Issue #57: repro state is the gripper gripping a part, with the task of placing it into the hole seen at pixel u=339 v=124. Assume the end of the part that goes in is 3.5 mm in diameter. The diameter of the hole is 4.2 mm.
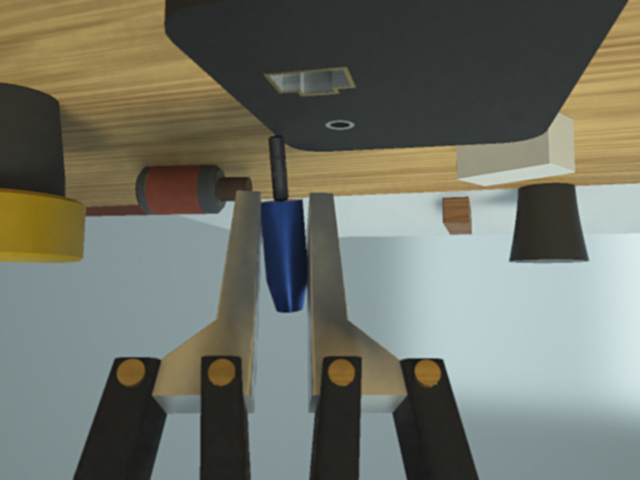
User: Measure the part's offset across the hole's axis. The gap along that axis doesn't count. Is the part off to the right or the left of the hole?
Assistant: It's off to the left.

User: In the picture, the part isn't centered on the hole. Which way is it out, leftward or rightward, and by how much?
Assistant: Leftward, 13.6 mm

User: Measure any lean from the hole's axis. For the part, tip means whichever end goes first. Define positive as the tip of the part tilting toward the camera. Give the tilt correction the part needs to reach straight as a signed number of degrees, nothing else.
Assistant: -12

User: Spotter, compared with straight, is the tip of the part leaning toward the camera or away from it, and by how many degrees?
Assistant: Toward the camera, 12°

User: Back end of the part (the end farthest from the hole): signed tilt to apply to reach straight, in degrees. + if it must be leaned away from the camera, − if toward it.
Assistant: -12°

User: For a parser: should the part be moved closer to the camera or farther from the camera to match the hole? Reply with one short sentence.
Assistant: It should be moved closer to the camera.

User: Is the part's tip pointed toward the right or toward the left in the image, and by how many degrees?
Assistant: Toward the left, 5°

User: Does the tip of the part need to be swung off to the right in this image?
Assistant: Yes.
